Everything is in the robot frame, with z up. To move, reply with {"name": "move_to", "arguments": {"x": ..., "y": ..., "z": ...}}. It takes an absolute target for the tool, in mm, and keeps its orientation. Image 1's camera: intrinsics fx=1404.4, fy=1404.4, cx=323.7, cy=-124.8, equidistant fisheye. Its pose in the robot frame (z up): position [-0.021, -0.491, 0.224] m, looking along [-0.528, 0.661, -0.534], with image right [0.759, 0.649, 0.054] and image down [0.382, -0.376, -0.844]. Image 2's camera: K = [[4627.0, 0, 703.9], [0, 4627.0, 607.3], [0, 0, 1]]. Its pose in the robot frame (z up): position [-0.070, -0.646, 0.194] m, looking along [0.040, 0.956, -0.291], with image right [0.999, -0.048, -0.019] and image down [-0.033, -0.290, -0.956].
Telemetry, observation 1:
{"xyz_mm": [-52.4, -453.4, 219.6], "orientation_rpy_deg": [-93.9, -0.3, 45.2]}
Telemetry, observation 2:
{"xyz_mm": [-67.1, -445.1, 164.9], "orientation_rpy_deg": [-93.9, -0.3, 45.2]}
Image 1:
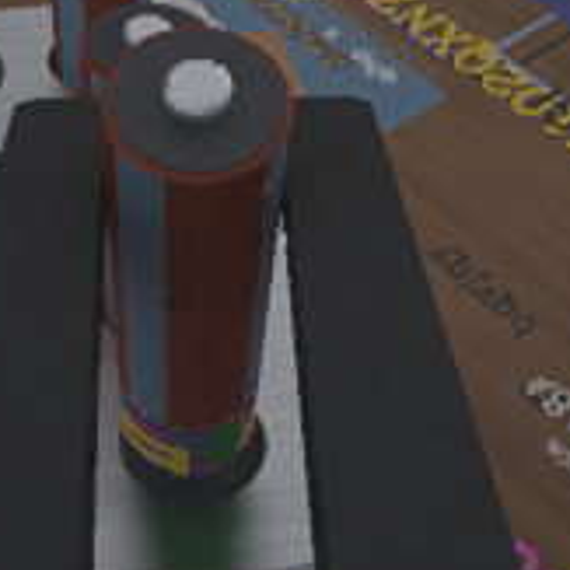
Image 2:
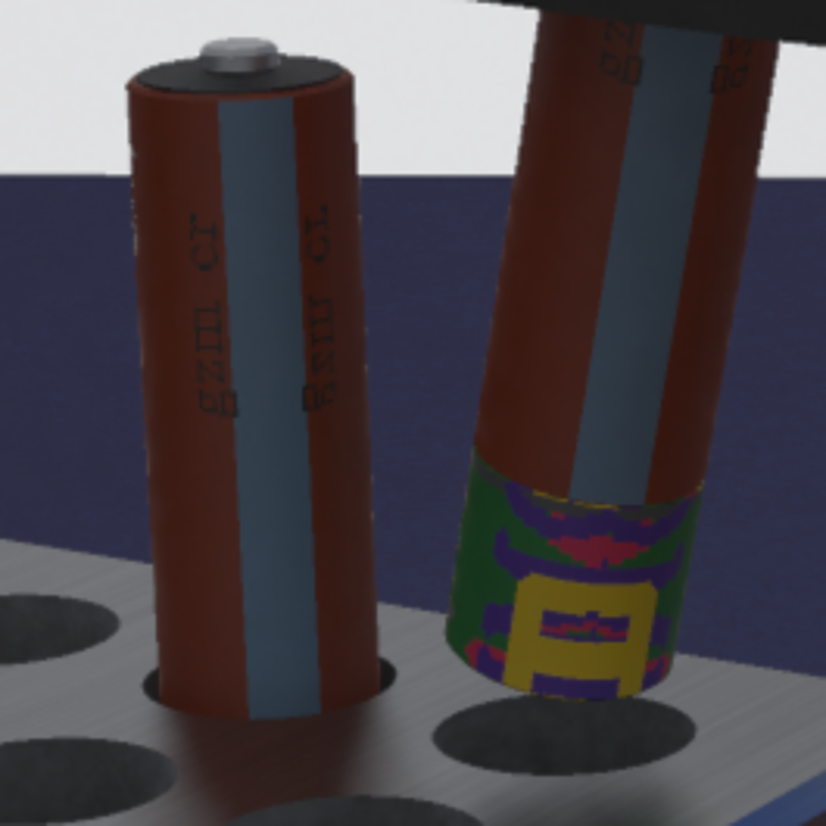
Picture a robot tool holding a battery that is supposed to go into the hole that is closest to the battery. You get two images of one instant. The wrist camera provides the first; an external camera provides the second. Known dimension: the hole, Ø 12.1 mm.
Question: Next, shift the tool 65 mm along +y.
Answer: {"name": "move_to", "arguments": {"x": -67.1, "y": -380.1, "z": 164.9}}
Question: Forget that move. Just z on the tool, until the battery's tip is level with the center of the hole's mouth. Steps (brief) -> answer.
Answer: Now at [-67.1, -445.1, 164.9]
Move by [0.0, 0.0, -3.9]
x: -67.1 + 0.0 = -67.1
y: -445.1 + 0.0 = -445.1
z: 164.9 - 3.9 = 161.0
Answer: {"name": "move_to", "arguments": {"x": -67.1, "y": -445.1, "z": 161.0}}
